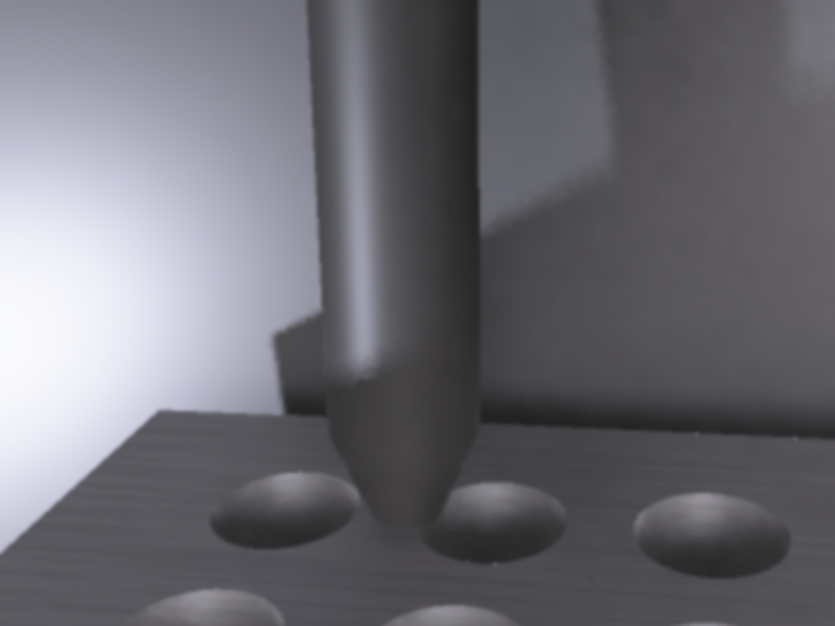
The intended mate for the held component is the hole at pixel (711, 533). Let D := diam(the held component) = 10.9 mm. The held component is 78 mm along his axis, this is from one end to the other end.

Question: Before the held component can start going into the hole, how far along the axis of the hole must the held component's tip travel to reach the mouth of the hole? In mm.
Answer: 0.6 mm

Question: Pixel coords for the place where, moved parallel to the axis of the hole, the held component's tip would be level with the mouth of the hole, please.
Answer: [407, 518]

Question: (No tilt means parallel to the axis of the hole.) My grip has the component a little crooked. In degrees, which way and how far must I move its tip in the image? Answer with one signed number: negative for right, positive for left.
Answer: -2.0°

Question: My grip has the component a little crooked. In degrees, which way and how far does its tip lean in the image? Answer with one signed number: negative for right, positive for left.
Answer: 2.0°

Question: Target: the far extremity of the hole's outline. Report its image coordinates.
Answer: [700, 493]

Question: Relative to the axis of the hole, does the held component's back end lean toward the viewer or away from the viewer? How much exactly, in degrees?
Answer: 8.7° away

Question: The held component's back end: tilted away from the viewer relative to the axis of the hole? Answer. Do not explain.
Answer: yes

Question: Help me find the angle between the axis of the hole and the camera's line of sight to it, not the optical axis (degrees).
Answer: 57.5

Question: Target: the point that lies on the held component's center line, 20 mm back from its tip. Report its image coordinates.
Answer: [399, 240]

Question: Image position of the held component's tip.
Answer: [406, 512]

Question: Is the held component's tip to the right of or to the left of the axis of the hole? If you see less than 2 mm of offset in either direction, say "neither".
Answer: left

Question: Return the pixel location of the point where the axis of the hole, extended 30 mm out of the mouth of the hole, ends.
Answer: [740, 98]

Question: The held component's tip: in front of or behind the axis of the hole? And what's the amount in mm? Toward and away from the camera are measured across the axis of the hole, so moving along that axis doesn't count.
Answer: 2.5 mm behind

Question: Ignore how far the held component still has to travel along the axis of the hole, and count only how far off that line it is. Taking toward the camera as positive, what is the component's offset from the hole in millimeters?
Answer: -2.5 mm

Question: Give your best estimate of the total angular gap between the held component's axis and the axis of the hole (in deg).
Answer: 8.9
